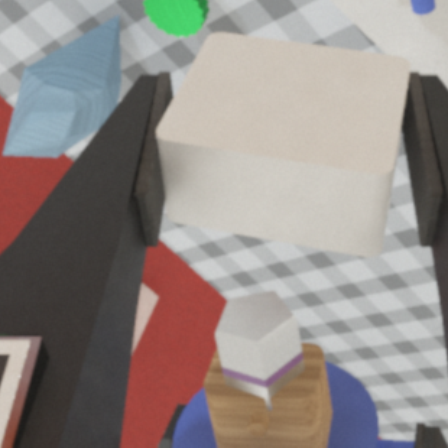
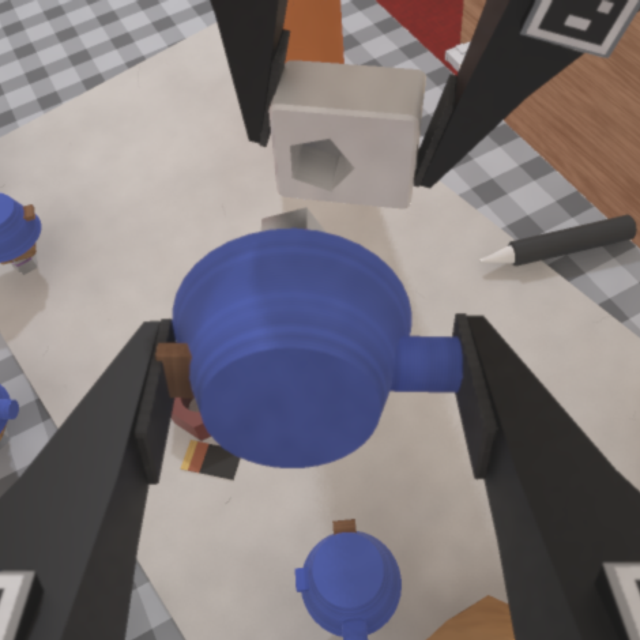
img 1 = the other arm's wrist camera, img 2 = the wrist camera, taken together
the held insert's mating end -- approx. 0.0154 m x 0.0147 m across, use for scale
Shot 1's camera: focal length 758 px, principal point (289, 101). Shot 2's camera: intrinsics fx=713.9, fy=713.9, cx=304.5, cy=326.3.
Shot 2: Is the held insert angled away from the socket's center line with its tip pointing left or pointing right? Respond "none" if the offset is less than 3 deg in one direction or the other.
Left
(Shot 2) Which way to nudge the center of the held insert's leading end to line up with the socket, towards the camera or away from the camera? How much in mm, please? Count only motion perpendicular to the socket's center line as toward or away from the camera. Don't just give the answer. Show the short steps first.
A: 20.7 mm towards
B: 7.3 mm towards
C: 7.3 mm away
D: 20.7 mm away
Shot 2: tip at (293, 237), socket at (319, 165)
Shot 1: tip at (254, 314), socket at (259, 167)
Let g be the gap along the axis, d the offset away from shot 2's camera, and s the offset to the right in shot 2
s ≈ -1.3 mm
In shot 2 it looks 15.5 mm out along the axis: 0.67 g + 0.75 d = 15.5
In shot 1 it looks 27.6 mm out along the axis: 0.72 g - 0.69 d + 0.02 s = 27.6
Solving: g = 31.3 mm, d = -7.3 mm
So: C
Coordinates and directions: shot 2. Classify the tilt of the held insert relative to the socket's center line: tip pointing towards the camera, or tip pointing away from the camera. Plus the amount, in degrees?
15 deg away
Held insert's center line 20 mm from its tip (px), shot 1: (269, 394)
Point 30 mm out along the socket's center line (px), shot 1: (261, 279)
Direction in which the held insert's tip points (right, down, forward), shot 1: [-0.13, -0.91, -0.39]
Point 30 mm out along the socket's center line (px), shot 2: (295, 256)
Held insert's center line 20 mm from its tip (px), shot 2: (292, 297)
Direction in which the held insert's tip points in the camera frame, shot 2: [0.00, -0.65, 0.76]
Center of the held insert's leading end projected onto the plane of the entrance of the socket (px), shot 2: (320, 140)
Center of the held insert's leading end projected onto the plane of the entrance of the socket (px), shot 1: (250, 198)
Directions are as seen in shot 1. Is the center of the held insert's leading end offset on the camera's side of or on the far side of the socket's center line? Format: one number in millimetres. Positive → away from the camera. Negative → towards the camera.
-7.1
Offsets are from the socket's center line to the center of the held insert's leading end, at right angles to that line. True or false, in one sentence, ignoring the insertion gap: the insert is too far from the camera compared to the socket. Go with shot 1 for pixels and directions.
False, it is not too far from the camera.
